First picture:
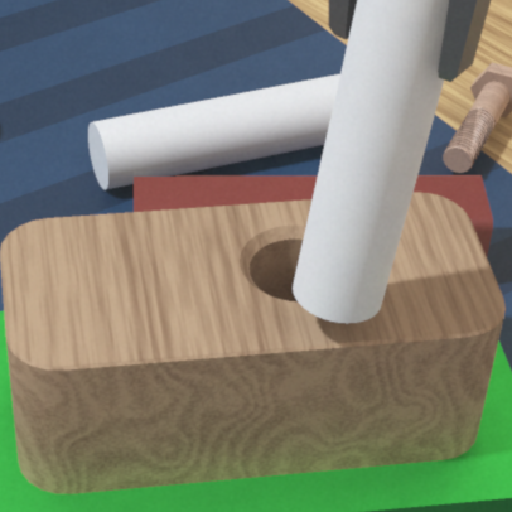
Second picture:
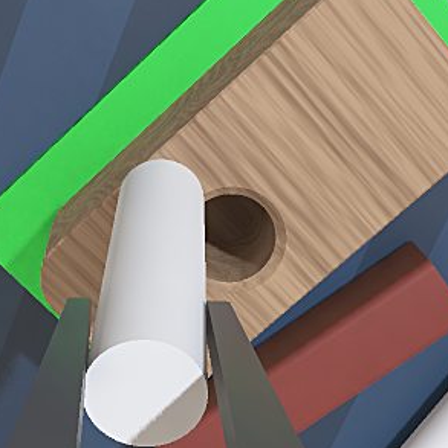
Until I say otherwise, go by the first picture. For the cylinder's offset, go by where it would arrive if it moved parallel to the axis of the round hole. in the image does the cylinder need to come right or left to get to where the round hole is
left

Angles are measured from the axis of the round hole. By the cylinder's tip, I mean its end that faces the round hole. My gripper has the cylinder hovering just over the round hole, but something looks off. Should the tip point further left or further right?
Further right.

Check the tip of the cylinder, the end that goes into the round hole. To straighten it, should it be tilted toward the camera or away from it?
Away from it

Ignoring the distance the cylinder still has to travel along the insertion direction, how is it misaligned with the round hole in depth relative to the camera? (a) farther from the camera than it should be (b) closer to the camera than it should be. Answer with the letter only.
b

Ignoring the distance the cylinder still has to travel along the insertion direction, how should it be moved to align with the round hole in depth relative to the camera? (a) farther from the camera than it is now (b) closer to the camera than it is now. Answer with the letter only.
a
